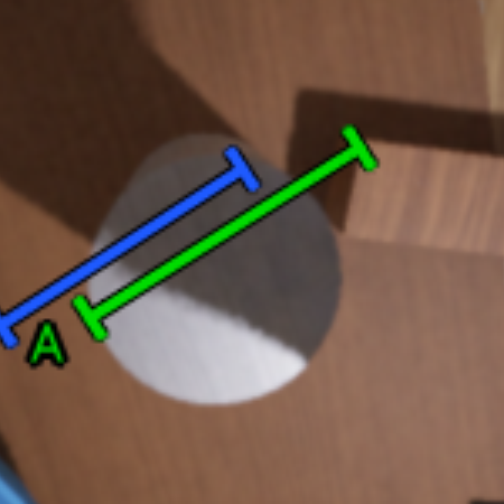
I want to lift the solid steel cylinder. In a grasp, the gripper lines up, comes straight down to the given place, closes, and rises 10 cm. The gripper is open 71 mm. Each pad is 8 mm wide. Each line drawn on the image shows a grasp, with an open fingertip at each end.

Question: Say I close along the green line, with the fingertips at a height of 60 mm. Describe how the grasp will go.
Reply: It's held firmly, and lifts cleanly.
